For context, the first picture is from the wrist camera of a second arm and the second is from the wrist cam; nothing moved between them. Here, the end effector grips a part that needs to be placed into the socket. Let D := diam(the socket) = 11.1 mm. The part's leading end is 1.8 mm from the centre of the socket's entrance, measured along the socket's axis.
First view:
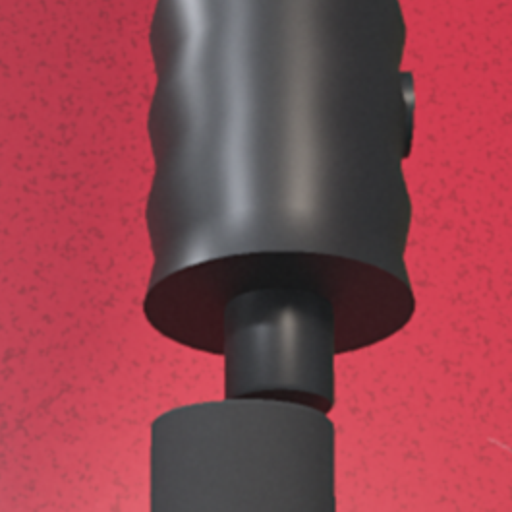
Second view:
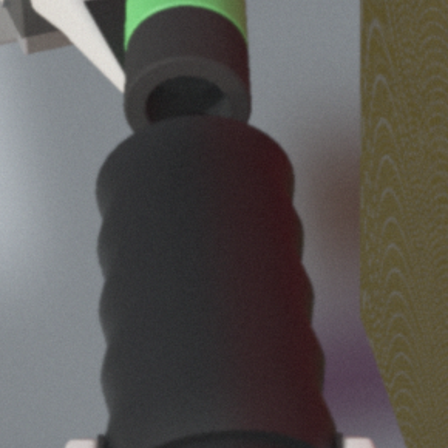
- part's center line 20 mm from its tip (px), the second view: (201, 250)
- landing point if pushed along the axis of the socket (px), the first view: (279, 425)
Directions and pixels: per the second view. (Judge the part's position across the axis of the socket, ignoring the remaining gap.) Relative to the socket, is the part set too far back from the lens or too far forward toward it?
Too far back from the lens, 3.5 mm.
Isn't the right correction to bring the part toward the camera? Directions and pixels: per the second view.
Yes
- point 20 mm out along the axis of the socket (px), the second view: (188, 220)
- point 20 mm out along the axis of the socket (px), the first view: (242, 224)
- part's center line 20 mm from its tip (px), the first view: (278, 214)
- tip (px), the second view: (190, 139)
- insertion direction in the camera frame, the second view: [-0.03, -0.83, 0.56]
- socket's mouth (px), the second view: (187, 110)
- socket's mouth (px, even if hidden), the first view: (242, 424)
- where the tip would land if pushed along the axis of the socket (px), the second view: (190, 130)
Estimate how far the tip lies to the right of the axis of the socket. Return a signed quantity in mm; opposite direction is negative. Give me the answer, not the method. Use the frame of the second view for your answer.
0.4
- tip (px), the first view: (279, 407)
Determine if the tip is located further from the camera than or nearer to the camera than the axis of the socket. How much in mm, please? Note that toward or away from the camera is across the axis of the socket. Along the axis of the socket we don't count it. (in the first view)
further, 0.6 mm
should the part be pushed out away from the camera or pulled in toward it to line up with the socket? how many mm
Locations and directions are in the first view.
pulled in toward the camera, 0.6 mm
